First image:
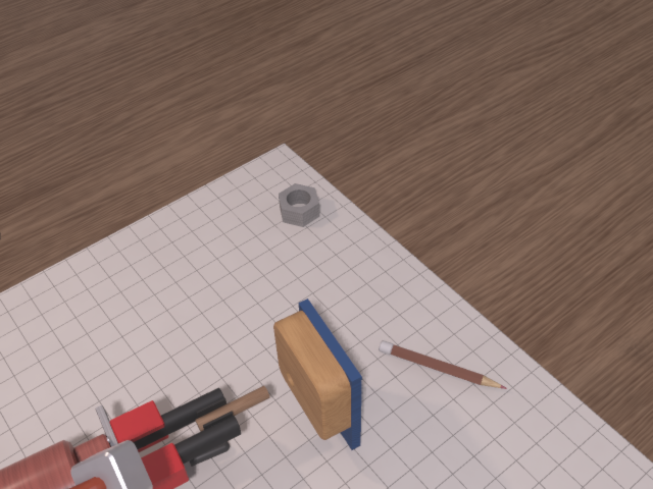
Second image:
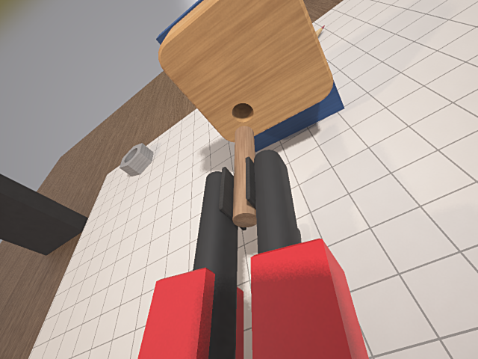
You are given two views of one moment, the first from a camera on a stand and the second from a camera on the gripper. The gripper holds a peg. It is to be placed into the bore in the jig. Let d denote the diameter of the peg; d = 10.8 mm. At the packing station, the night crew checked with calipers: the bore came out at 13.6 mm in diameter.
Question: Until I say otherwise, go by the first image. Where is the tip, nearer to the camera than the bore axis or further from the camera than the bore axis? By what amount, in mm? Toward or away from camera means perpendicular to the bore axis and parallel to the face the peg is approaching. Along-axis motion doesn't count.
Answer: Further, 0.7 mm

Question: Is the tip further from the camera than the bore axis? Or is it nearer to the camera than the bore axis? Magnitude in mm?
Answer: Further, 0.7 mm
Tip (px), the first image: [266, 391]
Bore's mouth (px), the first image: [289, 379]
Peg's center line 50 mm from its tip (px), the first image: [208, 421]
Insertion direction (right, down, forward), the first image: [0.87, -0.38, 0.31]
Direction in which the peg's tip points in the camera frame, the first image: [0.87, -0.39, 0.30]
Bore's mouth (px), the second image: [242, 112]
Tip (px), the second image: [244, 133]
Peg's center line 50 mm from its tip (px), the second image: [245, 204]
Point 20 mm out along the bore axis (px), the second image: [242, 132]
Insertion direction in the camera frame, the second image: [0.00, -0.73, 0.68]
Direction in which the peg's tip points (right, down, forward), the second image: [-0.01, -0.74, 0.68]
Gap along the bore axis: 20.7 mm
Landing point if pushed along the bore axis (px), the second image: [244, 113]
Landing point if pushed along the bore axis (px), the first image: [290, 380]

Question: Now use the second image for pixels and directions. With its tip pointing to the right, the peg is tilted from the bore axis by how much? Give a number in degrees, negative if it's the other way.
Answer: 0
